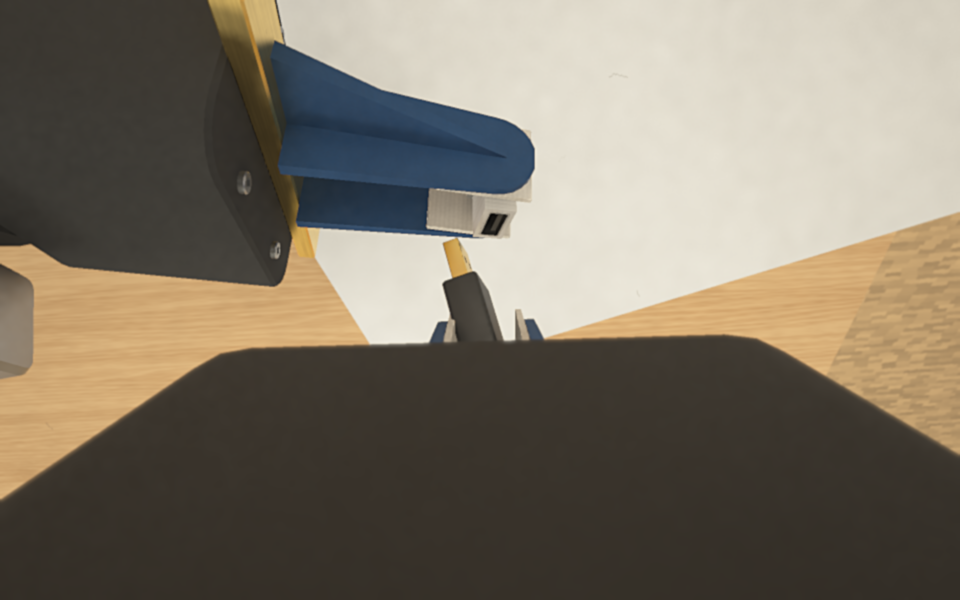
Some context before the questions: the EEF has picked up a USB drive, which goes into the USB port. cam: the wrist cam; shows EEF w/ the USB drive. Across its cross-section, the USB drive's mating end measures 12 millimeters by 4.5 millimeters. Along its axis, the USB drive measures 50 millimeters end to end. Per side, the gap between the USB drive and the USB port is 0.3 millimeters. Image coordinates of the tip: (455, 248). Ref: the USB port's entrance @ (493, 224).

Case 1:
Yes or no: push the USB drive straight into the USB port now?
No. Swing the USB drive's back end 14 deg left, pivoting on its tip. Turn it 25 deg clockwise, as seen from its back end. Move the USB drive 11.0 mm right and 3.0 mm closer to the camera. Then guide it straight in.

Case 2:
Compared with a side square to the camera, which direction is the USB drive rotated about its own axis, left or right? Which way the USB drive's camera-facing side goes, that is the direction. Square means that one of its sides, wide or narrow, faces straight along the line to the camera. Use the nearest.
Left

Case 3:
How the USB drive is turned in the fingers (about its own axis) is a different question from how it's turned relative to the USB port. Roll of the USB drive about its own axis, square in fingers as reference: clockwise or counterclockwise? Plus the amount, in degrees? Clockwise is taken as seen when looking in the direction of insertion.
Counterclockwise, 11 deg

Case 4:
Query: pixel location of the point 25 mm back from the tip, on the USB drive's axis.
(478, 329)

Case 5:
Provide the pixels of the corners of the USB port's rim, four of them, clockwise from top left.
(490, 212), (508, 214), (497, 235), (480, 234)

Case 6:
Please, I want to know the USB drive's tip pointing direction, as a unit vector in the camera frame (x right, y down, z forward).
[-0.27, -0.91, 0.32]

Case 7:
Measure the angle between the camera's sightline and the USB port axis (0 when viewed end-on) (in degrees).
61 deg

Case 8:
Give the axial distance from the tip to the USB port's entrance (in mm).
5.6 mm

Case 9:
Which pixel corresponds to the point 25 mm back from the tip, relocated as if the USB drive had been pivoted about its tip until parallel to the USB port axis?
(455, 332)

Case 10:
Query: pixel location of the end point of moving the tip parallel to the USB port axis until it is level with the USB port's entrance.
(455, 230)
